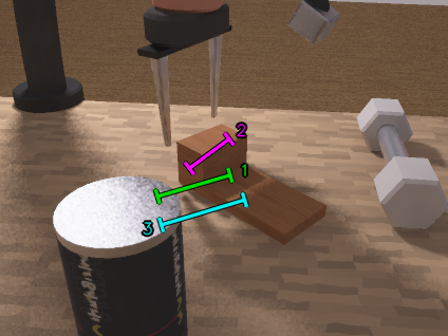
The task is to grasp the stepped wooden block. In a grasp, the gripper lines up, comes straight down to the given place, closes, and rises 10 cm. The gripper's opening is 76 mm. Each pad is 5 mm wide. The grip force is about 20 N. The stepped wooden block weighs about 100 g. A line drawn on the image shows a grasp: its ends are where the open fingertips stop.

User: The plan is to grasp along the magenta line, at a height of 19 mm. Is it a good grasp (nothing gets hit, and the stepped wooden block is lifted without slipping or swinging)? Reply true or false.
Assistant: false
